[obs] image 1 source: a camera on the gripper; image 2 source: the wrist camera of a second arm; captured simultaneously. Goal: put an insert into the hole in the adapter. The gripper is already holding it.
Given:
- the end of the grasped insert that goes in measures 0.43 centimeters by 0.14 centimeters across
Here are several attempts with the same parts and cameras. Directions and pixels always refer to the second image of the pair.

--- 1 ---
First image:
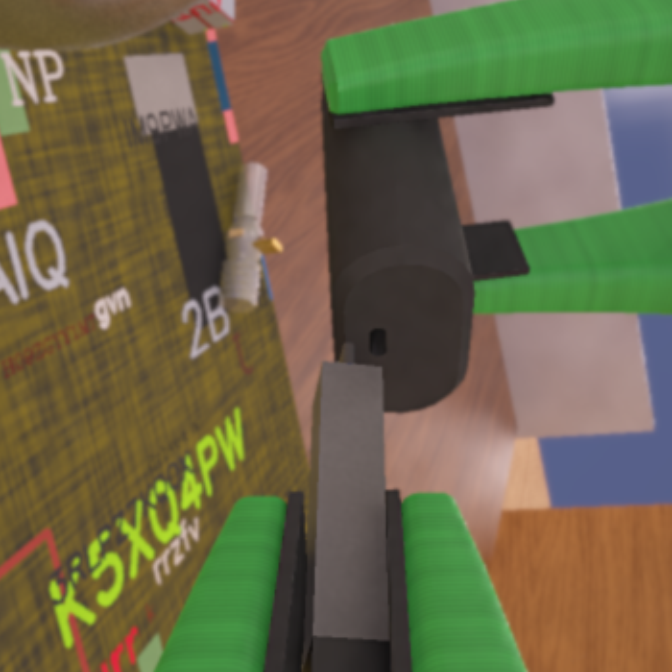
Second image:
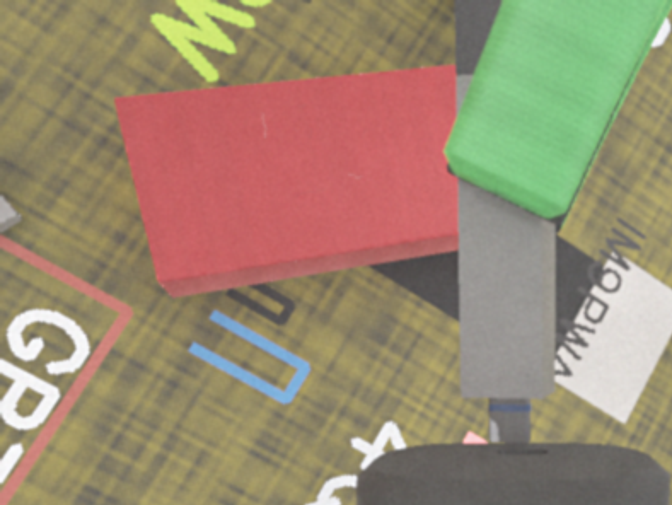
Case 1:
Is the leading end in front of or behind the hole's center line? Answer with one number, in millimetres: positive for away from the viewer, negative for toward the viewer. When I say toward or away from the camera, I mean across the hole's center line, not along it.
3.8

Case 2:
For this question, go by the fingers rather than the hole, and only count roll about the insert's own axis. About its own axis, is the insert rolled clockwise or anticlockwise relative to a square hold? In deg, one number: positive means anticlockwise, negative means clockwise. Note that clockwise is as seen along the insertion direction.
-11

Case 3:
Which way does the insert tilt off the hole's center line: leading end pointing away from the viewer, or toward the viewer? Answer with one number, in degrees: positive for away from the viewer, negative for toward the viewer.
-3

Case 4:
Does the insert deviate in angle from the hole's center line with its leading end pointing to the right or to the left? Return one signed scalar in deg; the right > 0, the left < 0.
0

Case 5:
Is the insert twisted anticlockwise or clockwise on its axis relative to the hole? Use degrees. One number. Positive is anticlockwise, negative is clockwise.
-11
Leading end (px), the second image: (509, 441)
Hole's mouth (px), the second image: (523, 451)

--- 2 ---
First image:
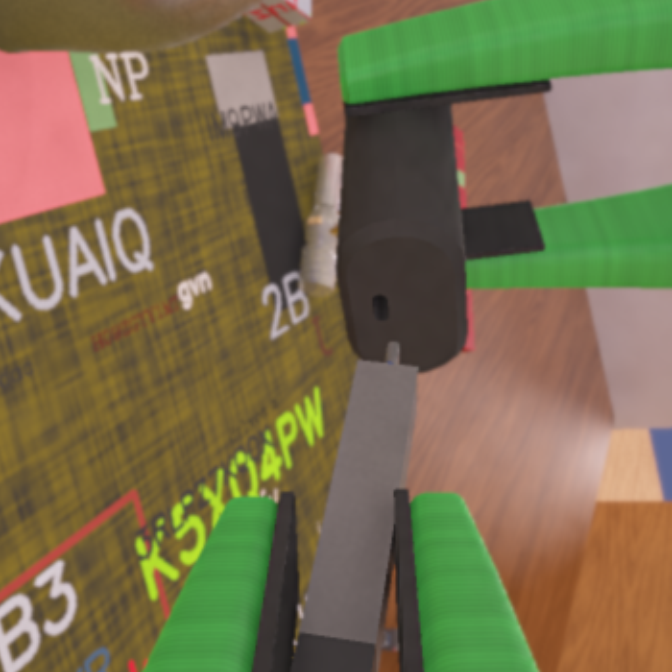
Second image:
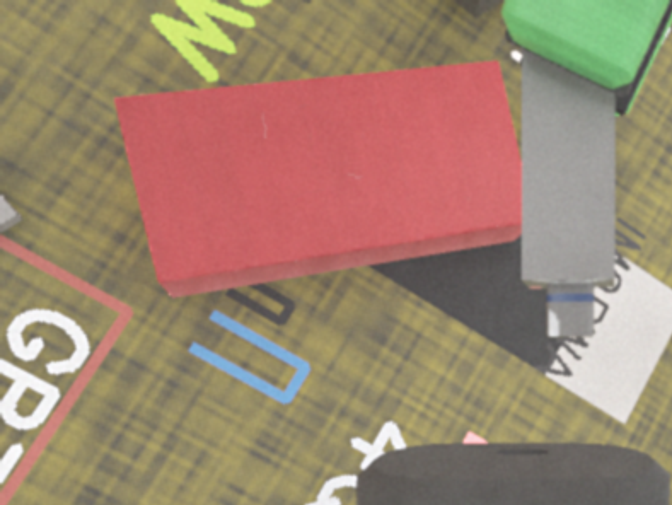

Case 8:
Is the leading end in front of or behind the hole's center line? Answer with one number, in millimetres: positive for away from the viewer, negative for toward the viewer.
-2.0

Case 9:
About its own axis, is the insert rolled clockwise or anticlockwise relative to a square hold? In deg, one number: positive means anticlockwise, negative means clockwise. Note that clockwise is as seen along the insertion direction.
0

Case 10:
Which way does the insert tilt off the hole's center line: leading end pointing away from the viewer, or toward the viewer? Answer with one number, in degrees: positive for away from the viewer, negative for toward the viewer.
-8

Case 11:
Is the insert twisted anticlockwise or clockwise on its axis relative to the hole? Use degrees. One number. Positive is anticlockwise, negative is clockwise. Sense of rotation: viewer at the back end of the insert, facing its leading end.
-5
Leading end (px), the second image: (570, 336)
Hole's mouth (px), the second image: (523, 451)

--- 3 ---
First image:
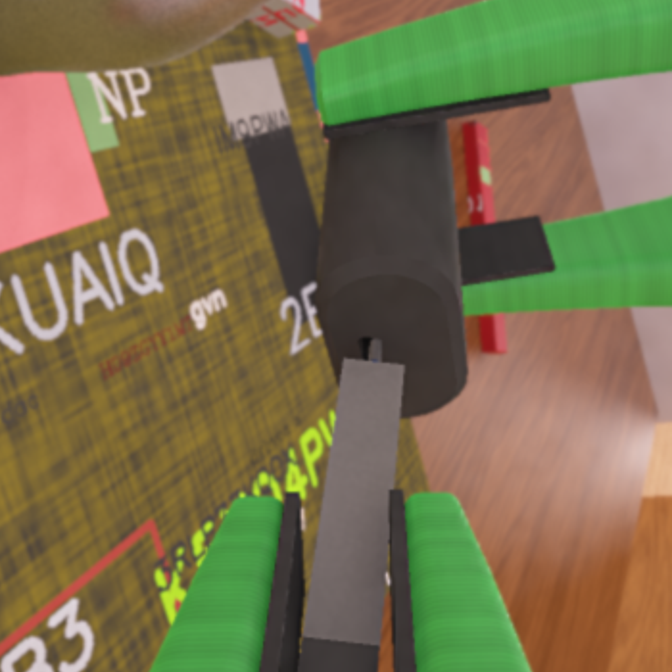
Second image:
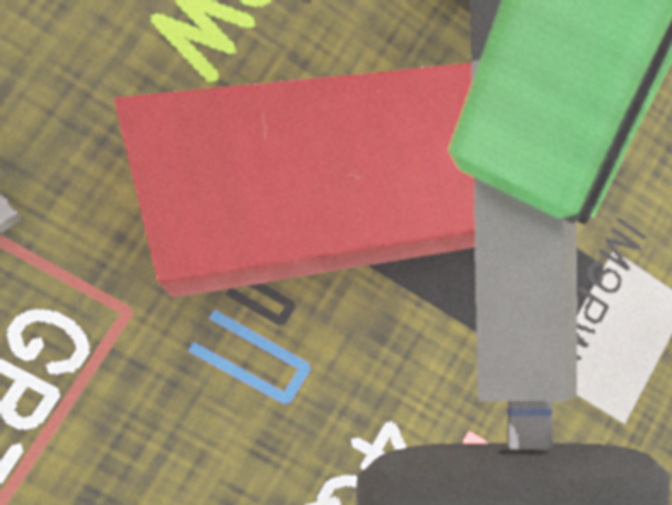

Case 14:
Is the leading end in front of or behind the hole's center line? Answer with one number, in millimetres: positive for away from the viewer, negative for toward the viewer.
-1.0

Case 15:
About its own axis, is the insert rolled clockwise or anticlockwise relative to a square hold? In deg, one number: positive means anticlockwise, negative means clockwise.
-4

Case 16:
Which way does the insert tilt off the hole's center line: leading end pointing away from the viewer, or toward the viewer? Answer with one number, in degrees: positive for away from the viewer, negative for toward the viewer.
-5

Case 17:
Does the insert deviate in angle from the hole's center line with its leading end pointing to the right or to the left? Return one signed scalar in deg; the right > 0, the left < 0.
1

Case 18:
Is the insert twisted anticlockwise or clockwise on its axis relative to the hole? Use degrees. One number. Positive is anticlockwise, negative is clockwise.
-12
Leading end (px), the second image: (530, 447)
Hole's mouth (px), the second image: (523, 451)

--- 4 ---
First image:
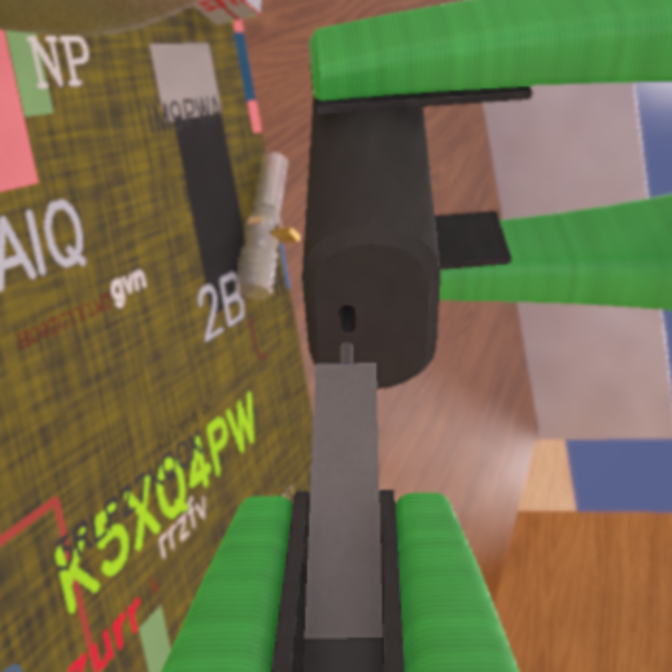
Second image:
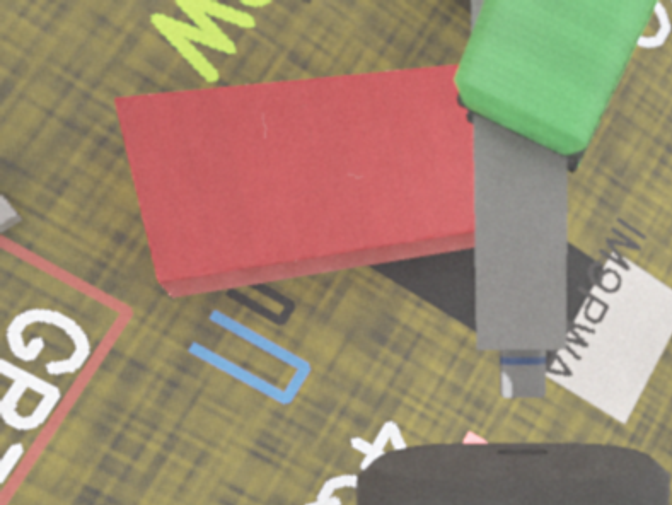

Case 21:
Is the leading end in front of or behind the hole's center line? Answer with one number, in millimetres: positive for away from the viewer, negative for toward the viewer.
0.0

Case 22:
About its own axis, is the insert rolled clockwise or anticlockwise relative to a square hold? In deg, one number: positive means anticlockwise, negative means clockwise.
0

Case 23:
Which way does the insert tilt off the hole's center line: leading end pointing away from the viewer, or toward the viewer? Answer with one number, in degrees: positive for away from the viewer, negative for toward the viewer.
0

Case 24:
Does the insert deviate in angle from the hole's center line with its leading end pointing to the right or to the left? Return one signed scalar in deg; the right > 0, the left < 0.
0

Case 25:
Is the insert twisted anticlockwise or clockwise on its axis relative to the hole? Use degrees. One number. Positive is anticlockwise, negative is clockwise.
0
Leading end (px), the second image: (522, 396)
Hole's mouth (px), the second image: (523, 451)

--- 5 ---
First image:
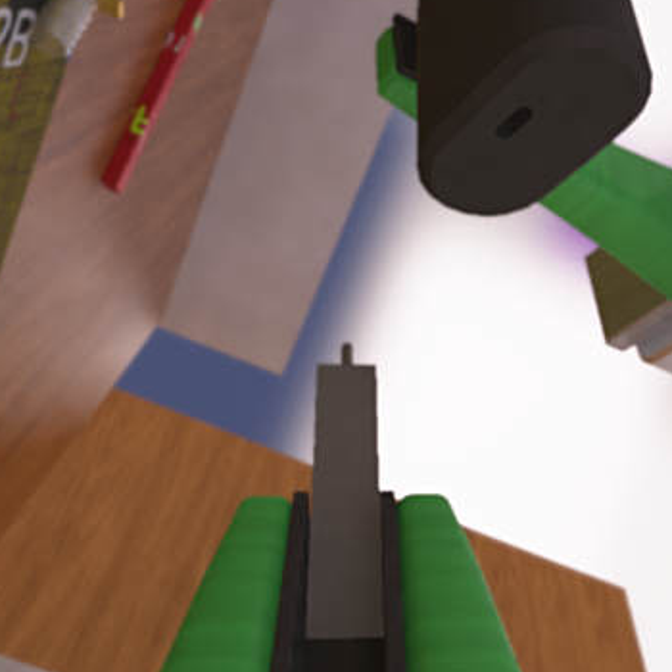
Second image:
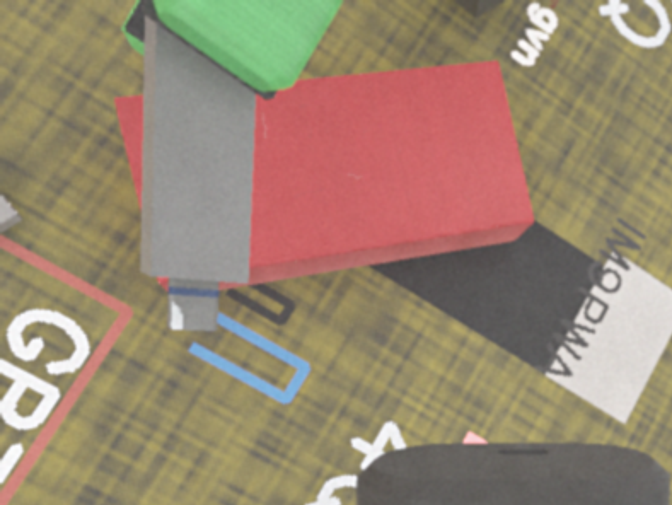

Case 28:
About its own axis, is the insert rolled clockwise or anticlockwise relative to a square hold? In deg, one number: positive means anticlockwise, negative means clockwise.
-2

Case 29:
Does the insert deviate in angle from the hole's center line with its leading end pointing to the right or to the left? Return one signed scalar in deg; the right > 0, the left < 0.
-6

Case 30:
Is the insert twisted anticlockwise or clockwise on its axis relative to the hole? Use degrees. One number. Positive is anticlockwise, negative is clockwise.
34
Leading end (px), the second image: (192, 329)
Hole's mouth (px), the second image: (523, 451)
